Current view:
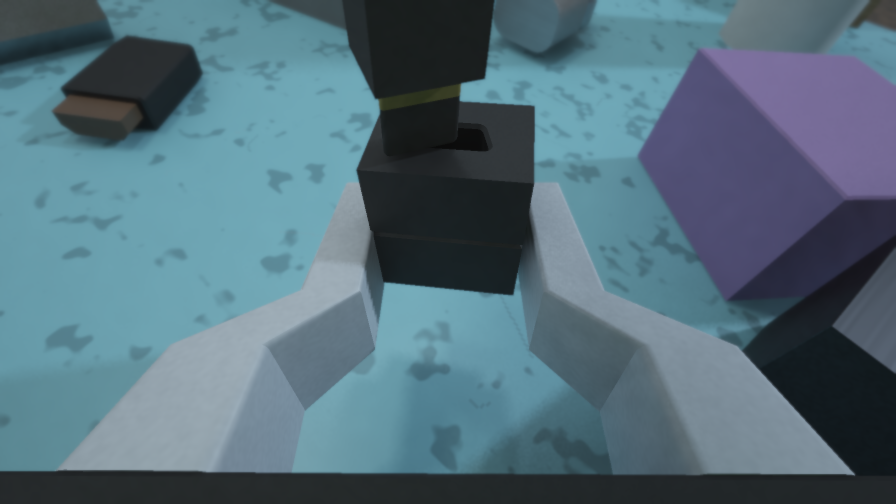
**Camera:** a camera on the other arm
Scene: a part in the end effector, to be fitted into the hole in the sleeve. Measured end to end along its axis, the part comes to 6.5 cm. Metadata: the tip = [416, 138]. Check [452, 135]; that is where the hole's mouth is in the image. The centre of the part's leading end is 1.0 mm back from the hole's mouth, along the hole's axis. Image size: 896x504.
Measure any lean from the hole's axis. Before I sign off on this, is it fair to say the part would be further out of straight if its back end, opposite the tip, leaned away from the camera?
No
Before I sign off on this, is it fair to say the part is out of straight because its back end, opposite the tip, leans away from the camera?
No
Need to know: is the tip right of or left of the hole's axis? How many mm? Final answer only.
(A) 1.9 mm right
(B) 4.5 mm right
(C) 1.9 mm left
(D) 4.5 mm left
D
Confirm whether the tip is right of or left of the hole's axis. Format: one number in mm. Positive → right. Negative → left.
-4.5
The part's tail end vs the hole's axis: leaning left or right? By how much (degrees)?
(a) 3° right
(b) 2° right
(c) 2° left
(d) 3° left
a
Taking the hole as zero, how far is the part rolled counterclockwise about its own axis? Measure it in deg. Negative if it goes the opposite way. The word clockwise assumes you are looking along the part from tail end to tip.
29
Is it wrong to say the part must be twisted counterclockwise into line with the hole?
Yes
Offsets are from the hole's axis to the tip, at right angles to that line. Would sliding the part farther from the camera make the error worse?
No
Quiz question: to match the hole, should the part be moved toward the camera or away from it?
Away from it
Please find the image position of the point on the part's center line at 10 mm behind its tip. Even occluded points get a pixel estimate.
[414, 60]
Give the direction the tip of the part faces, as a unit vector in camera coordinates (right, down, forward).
[-0.04, 0.60, 0.80]
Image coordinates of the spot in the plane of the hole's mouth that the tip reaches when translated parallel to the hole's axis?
[417, 145]
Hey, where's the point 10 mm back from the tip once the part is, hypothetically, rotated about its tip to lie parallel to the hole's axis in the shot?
[409, 58]
